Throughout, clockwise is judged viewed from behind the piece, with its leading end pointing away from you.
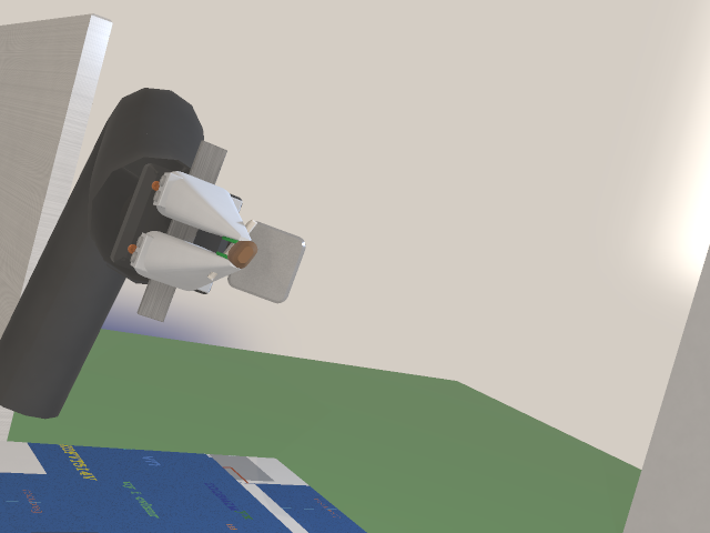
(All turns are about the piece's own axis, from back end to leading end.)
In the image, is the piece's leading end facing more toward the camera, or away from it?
toward
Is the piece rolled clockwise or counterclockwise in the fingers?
counterclockwise
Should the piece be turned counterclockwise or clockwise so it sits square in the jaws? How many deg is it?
17.6 degrees clockwise
